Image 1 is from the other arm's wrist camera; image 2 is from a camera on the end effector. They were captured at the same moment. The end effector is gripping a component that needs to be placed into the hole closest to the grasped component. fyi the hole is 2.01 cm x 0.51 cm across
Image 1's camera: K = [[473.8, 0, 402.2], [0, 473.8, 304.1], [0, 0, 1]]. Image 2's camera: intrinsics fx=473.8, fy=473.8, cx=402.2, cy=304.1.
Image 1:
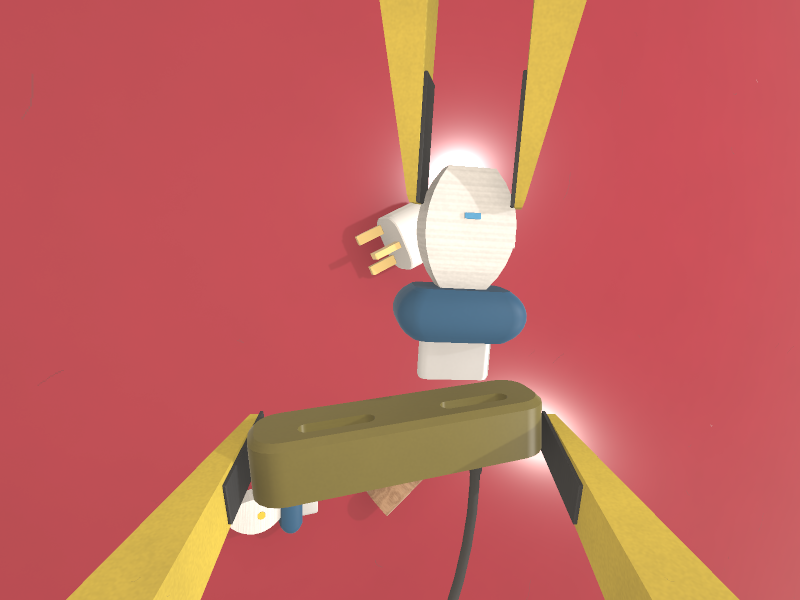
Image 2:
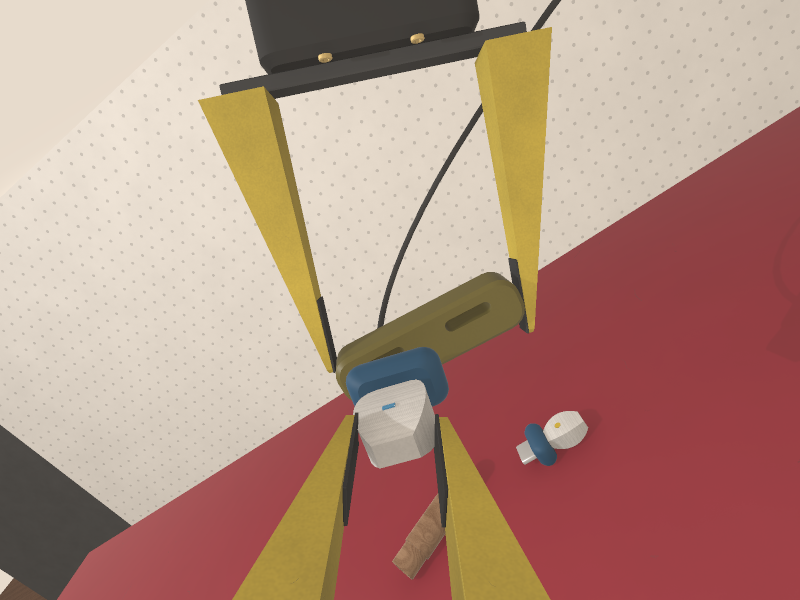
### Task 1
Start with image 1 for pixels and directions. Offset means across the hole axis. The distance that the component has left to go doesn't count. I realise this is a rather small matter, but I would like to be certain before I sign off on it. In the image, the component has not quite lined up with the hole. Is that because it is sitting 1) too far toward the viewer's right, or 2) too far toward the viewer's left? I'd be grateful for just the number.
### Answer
2
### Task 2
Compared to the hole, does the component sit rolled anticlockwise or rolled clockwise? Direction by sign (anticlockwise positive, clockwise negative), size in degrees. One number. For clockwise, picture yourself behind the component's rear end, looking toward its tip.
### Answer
-9
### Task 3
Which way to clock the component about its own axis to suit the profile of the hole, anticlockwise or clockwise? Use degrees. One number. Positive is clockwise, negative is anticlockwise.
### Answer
-9
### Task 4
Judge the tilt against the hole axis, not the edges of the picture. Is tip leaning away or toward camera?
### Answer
toward
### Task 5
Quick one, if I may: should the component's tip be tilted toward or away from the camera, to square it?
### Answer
Away
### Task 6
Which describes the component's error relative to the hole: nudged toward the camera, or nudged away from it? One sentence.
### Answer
It's nudged toward the camera.
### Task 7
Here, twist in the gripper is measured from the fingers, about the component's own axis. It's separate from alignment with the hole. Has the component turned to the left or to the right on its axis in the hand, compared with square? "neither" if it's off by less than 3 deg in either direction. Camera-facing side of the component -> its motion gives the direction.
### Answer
right
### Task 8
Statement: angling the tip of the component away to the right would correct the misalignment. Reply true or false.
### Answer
true
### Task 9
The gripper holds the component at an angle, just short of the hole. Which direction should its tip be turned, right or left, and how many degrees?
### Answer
Right, 6 degrees
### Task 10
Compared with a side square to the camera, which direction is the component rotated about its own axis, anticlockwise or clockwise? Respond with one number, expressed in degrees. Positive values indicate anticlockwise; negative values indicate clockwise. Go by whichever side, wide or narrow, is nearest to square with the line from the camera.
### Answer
14
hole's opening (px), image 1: [474, 400]
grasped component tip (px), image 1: [452, 377]
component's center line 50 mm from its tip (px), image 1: [467, 189]
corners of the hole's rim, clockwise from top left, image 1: [437, 402], [501, 392], [510, 398], [444, 409]
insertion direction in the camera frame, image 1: [0.05, 0.98, 0.19]
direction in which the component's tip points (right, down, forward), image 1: [-0.06, 0.98, 0.16]
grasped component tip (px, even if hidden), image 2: [397, 361]
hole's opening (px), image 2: [382, 361]
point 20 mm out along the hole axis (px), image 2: [385, 384]
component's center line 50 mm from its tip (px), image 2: [396, 440]
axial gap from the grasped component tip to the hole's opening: 0.80 cm
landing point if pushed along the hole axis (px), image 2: [396, 353]
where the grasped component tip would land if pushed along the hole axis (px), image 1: [453, 404]
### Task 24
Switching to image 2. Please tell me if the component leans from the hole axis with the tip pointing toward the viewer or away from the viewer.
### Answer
toward
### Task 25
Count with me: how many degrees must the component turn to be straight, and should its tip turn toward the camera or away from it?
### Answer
2 degrees, away from the camera.
